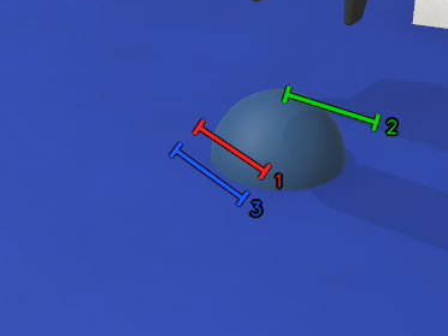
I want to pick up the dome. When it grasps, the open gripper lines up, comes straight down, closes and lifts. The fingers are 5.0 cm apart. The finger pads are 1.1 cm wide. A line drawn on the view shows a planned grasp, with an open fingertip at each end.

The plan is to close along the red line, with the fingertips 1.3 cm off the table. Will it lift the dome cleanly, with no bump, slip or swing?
No
